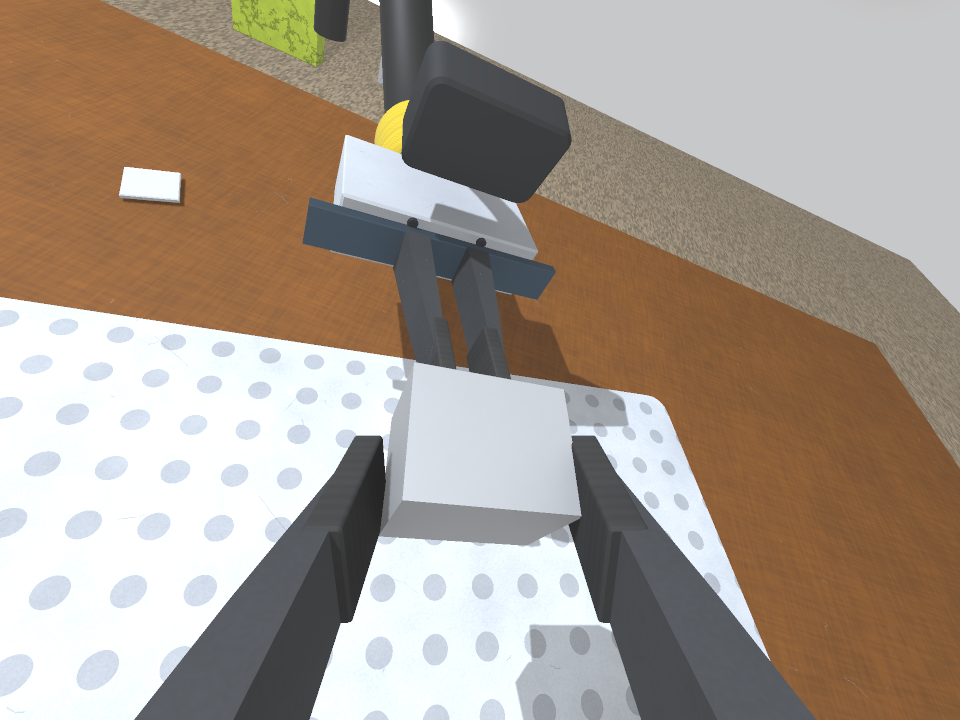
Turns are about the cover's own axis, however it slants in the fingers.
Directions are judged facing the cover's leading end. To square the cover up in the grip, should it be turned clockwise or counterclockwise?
clockwise
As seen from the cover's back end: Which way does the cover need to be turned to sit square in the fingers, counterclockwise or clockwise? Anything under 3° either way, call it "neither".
counterclockwise
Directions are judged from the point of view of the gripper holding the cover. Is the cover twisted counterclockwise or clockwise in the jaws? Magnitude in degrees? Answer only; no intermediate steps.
clockwise, 19°
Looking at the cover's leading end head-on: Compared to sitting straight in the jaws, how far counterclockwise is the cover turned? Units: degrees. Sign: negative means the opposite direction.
+19
